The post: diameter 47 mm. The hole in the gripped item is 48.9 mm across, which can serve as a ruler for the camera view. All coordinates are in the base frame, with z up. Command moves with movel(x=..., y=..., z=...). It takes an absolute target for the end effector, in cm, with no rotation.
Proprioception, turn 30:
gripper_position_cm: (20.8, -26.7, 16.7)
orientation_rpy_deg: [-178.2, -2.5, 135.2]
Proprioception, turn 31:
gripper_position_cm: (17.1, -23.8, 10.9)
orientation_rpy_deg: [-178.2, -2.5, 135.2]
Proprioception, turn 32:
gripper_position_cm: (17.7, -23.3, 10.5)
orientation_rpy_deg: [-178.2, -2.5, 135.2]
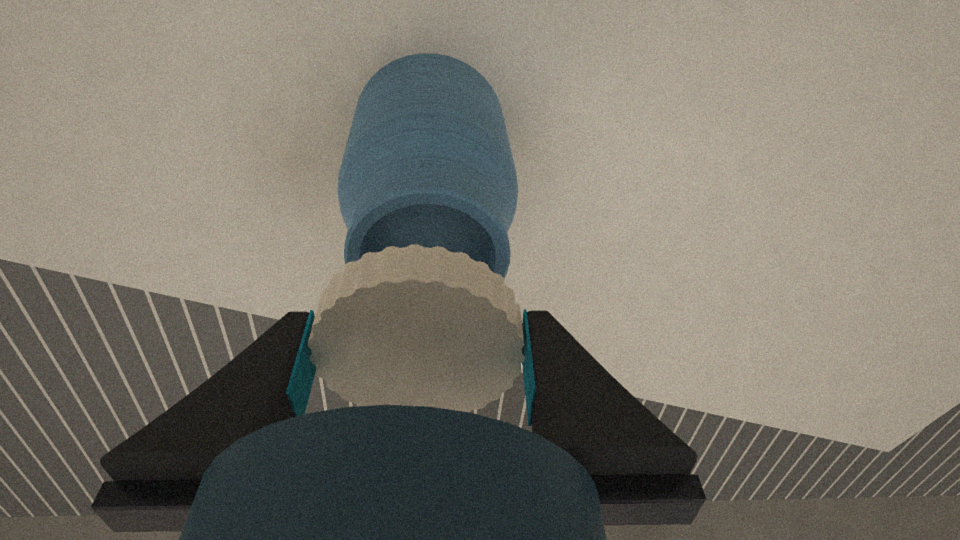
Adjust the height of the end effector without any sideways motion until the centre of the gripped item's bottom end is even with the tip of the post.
movel(x=17.7, y=-23.3, z=8.8)

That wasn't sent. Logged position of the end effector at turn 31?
(17.1, -23.8, 10.9)
